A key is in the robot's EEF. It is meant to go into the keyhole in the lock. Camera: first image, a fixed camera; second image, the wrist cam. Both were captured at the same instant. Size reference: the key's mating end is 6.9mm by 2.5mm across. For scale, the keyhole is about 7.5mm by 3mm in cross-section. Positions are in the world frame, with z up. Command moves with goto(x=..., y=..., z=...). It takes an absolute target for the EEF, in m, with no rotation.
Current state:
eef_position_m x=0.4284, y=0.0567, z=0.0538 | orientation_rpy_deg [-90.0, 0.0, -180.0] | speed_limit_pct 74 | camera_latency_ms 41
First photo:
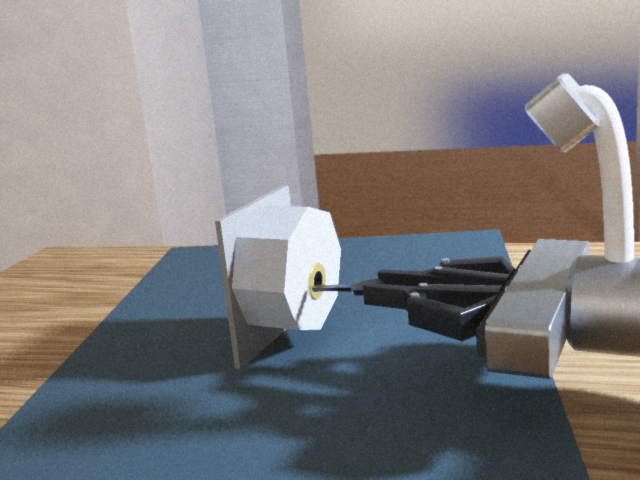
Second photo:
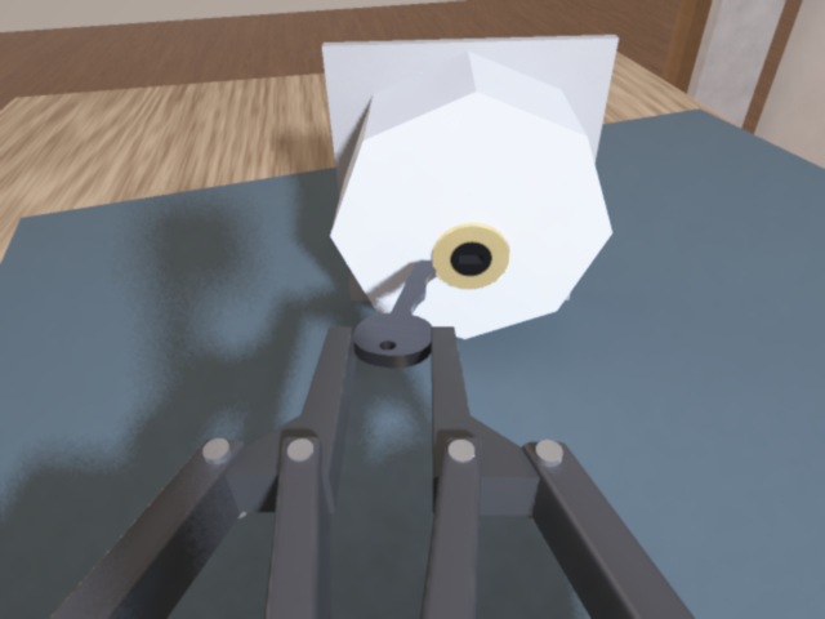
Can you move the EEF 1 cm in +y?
goto(x=0.4284, y=0.0667, z=0.0538)
